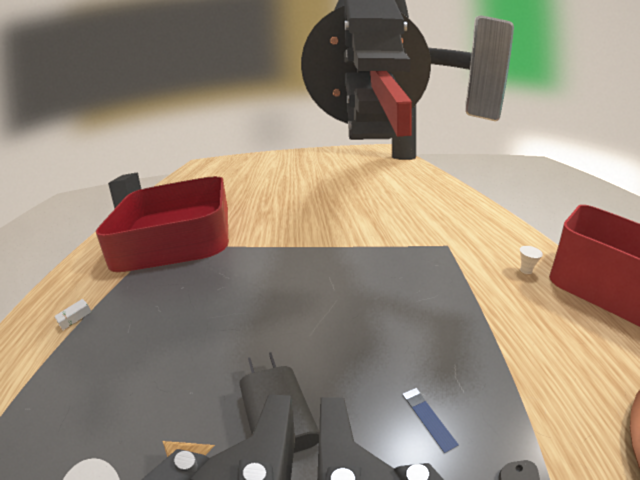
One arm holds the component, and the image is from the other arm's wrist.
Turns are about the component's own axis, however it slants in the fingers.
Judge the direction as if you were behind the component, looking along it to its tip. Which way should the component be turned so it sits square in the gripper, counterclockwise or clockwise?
Counterclockwise
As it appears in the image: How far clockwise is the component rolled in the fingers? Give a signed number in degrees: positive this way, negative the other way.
-4
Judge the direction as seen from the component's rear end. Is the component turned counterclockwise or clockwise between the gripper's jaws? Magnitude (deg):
4 deg clockwise
